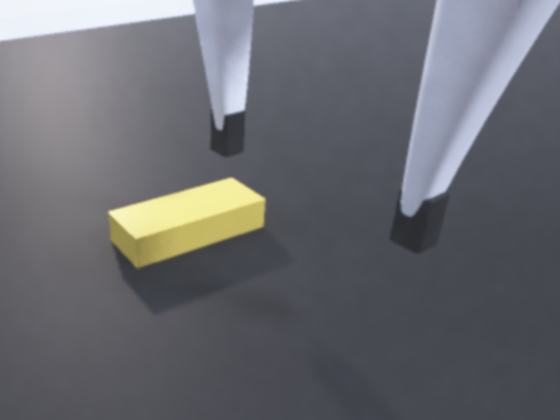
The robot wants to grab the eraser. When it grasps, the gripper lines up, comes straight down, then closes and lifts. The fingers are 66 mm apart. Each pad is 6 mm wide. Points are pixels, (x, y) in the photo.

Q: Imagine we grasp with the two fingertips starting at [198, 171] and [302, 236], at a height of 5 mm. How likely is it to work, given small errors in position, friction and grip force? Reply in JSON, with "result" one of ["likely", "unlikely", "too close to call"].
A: {"result": "too close to call"}
